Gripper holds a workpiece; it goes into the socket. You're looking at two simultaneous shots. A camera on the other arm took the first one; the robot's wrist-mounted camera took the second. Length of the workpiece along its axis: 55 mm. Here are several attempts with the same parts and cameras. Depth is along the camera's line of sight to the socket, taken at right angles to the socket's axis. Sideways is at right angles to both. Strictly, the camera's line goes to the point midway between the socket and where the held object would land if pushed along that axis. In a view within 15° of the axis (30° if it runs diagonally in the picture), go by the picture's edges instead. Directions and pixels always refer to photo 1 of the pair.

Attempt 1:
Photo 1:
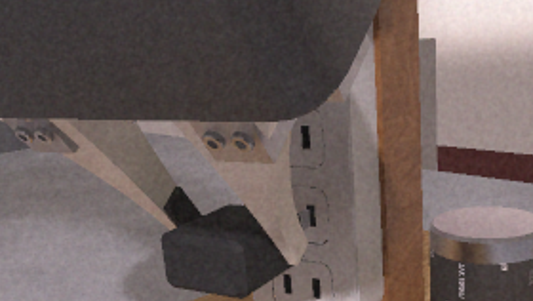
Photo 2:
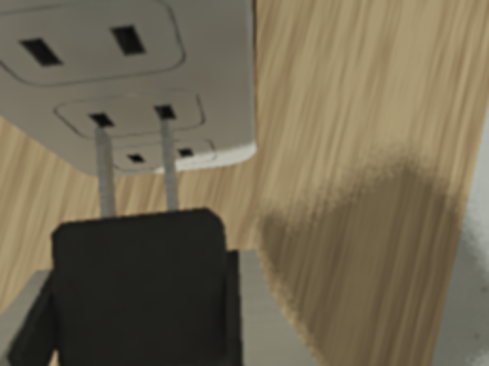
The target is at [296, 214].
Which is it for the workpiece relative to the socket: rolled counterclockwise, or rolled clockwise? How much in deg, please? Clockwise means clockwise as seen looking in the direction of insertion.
0 degrees

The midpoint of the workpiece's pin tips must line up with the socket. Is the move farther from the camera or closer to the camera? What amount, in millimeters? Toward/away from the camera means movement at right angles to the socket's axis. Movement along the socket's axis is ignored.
0.0 mm

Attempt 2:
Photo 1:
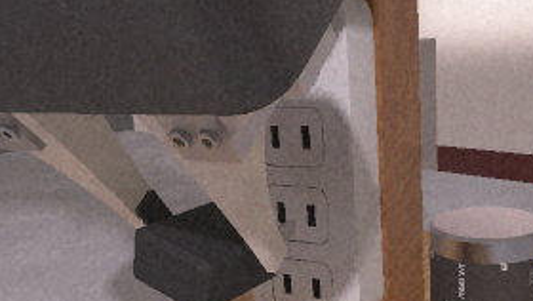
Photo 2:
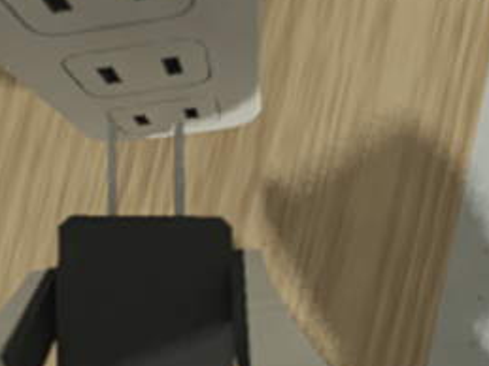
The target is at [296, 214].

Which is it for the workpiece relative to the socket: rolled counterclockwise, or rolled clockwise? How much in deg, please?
14 degrees clockwise

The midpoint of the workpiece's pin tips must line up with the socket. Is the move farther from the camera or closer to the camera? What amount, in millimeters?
0.2 mm farther

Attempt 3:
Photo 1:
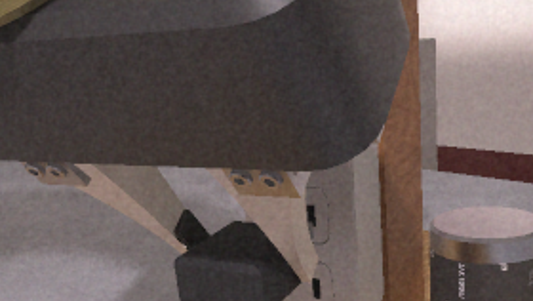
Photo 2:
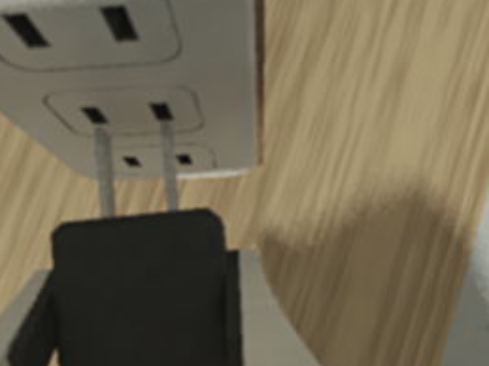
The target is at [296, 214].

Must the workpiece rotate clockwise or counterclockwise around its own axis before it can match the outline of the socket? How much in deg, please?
1 degree counterclockwise

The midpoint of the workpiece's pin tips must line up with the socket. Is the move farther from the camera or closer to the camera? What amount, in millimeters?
2.6 mm closer

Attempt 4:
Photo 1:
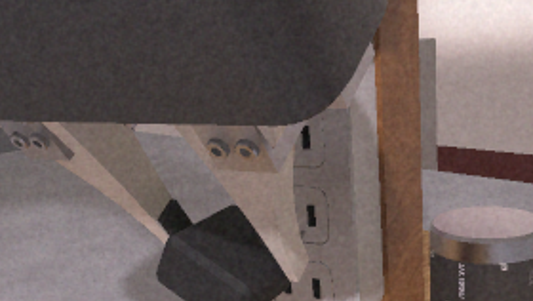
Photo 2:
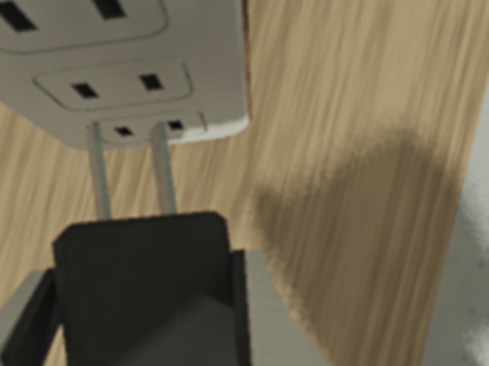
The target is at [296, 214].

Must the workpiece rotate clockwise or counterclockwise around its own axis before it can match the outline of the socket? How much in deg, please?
29 degrees counterclockwise

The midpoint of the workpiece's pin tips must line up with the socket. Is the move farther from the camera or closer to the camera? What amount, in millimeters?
1.6 mm closer

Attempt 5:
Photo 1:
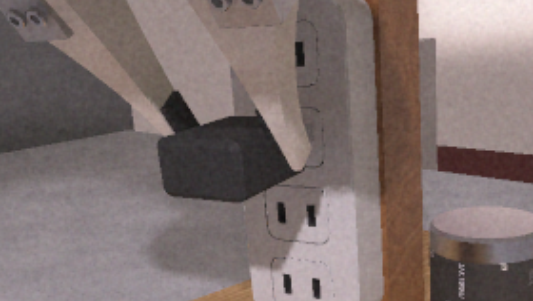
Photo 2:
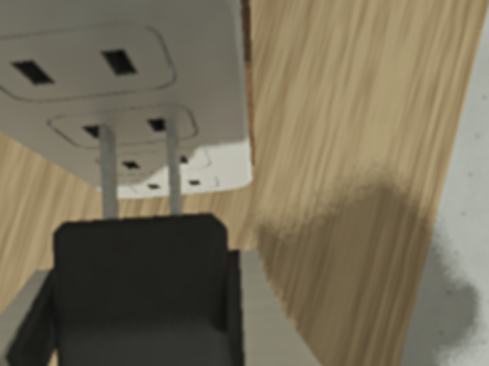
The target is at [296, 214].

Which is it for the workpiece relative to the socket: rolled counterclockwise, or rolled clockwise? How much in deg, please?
0 degrees

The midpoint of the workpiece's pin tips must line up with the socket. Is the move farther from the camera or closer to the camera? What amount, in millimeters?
15.0 mm farther

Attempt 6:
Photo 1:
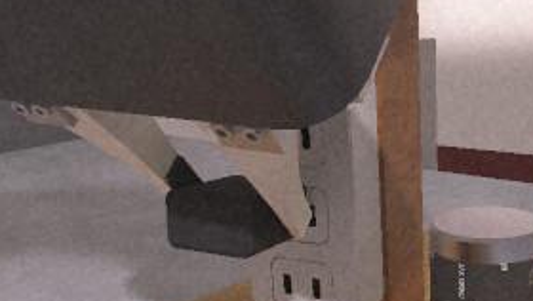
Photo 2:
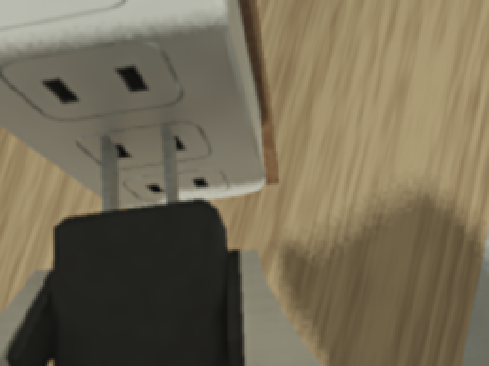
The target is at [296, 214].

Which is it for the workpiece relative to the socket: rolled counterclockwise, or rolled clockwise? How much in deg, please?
2 degrees clockwise

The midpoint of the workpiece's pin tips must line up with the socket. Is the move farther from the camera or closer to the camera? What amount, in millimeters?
3.9 mm farther
